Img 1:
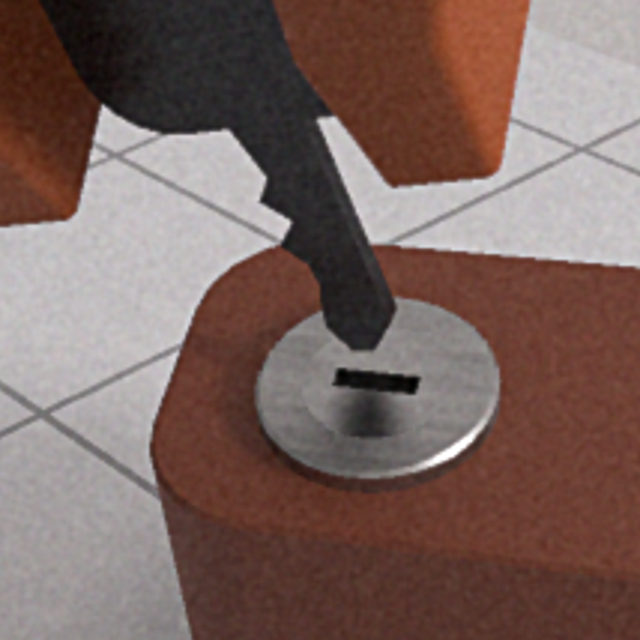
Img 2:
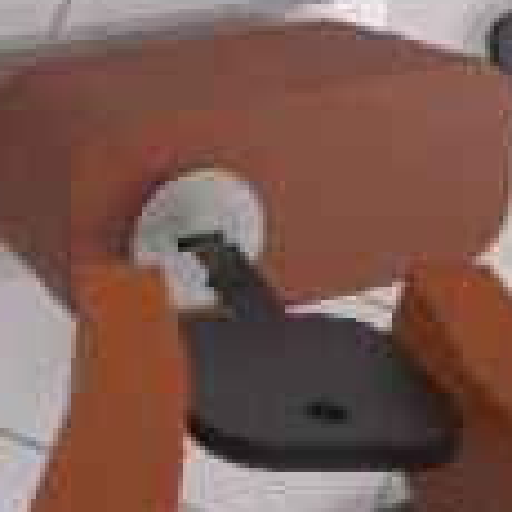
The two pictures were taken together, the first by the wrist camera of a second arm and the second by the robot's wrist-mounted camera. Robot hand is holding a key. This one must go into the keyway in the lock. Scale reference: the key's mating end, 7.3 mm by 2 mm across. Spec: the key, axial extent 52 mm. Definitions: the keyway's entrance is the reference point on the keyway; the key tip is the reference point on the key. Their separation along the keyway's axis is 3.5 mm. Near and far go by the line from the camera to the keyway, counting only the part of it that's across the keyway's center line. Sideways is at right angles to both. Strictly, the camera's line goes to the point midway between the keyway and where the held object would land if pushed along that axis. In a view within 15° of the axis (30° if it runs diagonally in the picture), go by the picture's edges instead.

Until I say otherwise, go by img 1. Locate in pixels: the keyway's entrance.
[376, 381]
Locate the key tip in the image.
[367, 343]
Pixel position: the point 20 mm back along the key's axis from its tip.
[285, 161]
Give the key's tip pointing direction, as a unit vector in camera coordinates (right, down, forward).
[0.39, 0.60, 0.70]
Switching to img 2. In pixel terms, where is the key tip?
[207, 243]
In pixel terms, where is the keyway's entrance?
[200, 240]
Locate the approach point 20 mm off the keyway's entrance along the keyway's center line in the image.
[282, 299]
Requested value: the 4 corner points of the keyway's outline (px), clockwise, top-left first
[176, 238], [223, 228], [223, 243], [176, 252]
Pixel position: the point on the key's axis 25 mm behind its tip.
[261, 326]
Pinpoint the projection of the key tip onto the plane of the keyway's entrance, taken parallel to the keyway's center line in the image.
[194, 234]
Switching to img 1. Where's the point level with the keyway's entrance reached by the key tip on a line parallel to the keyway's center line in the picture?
[369, 370]
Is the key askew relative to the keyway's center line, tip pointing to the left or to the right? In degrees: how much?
15.4 deg right
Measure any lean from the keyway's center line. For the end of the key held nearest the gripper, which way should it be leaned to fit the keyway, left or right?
right
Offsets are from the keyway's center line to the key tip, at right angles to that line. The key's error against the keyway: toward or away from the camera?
Away
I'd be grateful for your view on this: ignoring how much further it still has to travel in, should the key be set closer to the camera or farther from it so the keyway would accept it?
closer
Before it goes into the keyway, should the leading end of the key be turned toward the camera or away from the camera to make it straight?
away
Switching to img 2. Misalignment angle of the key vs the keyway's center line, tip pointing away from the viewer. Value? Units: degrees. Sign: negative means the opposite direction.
13.3
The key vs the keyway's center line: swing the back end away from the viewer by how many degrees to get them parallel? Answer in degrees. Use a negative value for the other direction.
13.3
